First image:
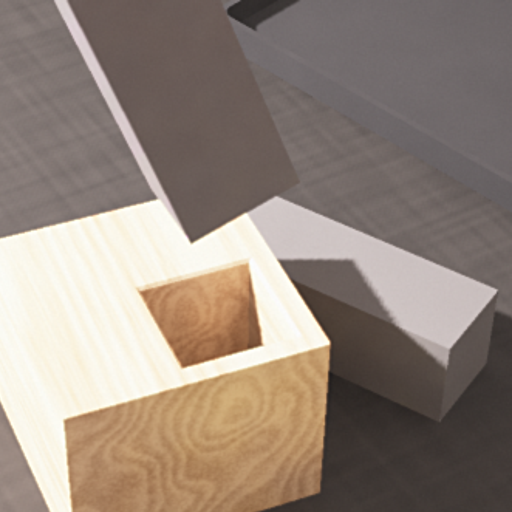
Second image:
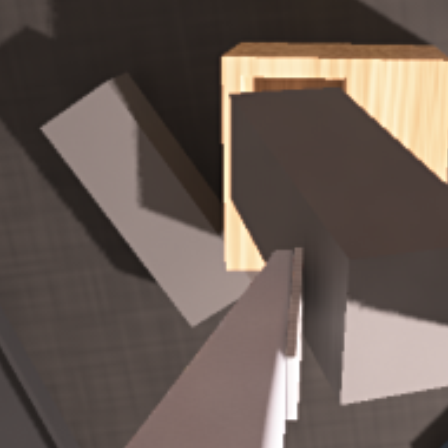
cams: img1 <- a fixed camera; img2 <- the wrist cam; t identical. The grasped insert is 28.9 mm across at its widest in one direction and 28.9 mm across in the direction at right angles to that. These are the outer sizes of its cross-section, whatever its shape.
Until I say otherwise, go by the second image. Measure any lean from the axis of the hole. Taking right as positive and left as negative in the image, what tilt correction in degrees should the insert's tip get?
19°
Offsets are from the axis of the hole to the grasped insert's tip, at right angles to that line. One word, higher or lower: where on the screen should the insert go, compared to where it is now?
lower
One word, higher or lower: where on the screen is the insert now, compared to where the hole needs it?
higher
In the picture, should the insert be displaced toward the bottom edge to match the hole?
Yes
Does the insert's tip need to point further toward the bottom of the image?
Yes
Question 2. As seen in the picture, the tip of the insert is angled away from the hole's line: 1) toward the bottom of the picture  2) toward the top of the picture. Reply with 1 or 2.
2
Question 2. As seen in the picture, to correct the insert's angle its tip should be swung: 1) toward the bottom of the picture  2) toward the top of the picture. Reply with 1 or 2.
1
